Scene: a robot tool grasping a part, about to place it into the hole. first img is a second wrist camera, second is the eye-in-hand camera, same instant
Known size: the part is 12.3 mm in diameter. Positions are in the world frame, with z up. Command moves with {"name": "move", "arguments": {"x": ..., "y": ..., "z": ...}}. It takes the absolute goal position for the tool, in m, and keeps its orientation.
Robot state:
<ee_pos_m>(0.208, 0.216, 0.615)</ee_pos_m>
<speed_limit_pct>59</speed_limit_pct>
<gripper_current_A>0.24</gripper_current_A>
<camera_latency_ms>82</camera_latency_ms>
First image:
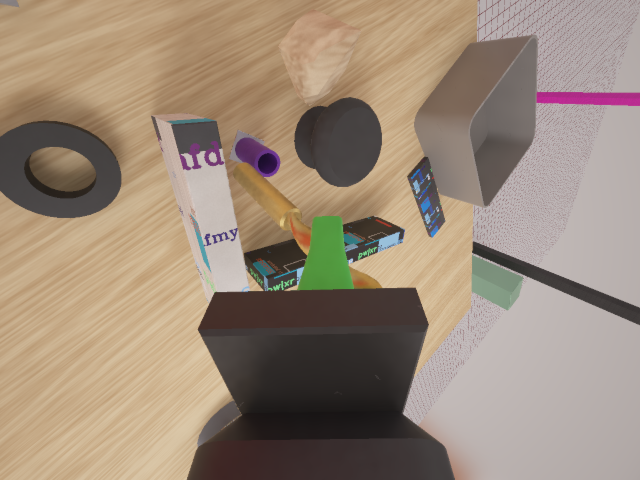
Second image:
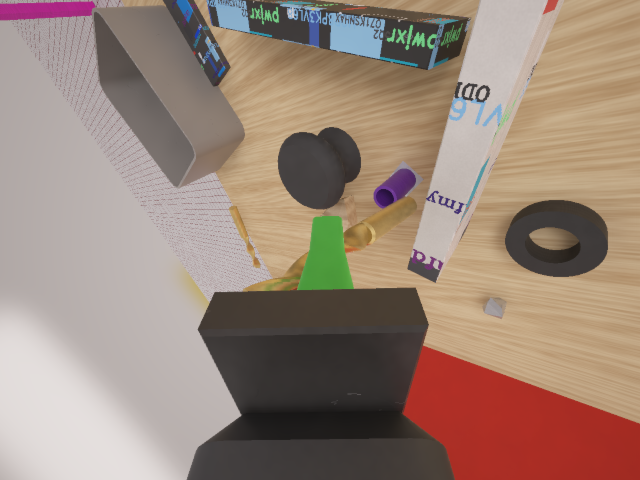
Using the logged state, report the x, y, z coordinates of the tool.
(0.208, 0.216, 0.615)
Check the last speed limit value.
59%
